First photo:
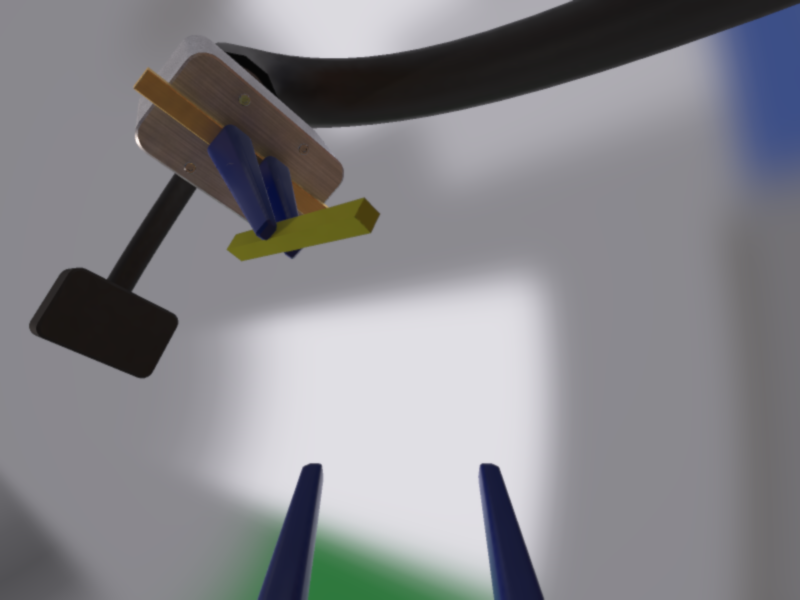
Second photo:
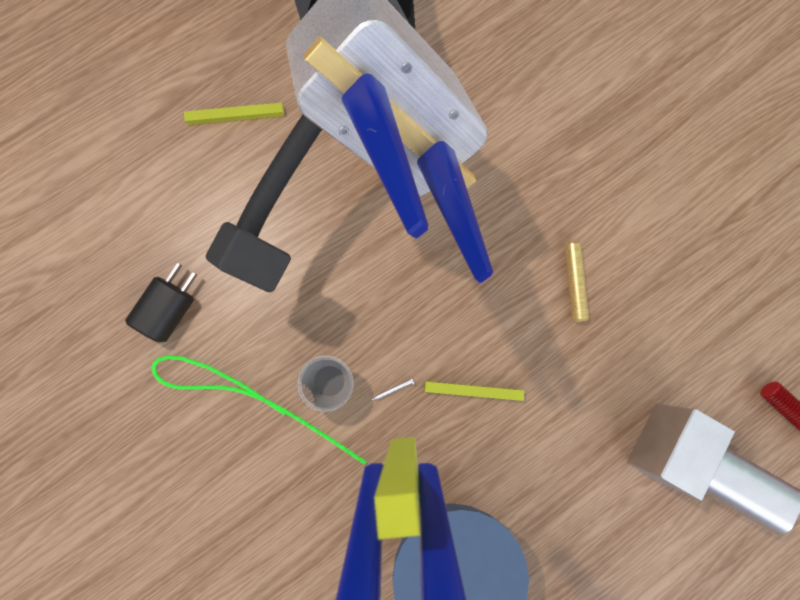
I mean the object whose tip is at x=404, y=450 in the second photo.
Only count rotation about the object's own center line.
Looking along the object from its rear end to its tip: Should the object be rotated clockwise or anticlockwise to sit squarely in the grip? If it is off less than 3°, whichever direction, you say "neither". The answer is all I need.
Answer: Clockwise
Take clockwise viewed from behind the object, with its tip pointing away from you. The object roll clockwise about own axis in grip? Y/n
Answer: No
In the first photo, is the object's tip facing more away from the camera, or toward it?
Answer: Toward
